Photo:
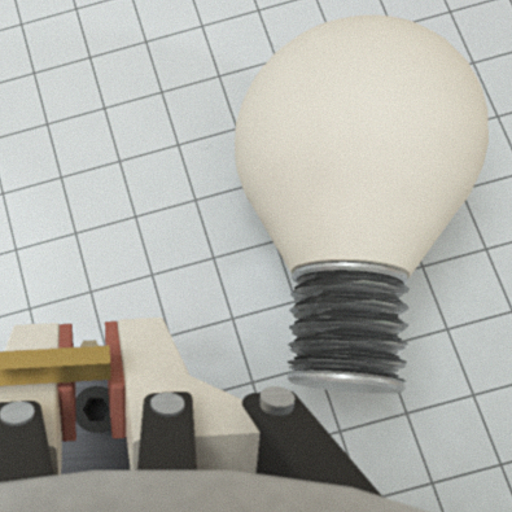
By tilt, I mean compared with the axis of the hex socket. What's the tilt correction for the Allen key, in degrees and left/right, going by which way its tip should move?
7° right
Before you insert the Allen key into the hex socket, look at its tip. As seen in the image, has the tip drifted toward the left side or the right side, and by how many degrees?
The left side, 7 degrees
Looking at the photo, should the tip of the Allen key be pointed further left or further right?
It should be pointed further right.
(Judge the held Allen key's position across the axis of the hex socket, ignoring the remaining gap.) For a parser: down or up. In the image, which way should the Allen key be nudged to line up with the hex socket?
down
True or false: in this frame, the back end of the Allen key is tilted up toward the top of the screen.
False
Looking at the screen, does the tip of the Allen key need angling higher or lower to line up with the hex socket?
Lower
